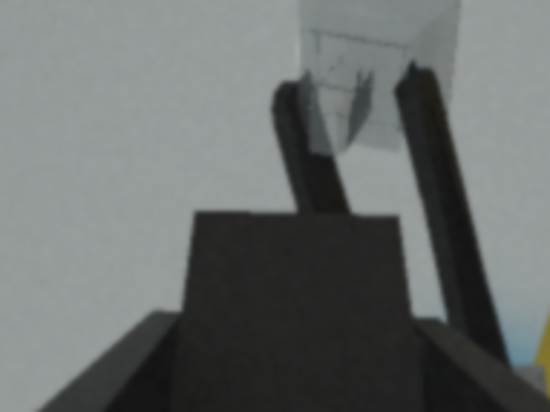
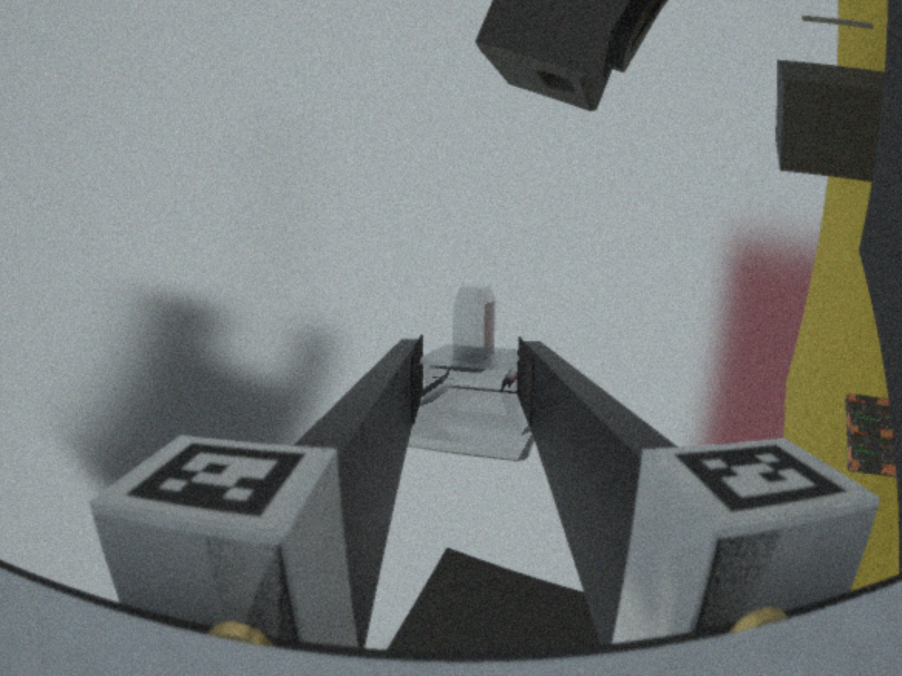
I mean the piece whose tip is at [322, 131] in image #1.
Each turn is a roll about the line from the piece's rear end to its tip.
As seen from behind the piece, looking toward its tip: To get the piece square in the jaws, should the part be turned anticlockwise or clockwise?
Clockwise
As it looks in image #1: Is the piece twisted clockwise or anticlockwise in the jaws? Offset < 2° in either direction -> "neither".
Clockwise
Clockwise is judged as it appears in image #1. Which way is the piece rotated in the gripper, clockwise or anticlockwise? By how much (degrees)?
17.3° clockwise
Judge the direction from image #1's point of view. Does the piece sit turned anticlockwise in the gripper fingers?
No
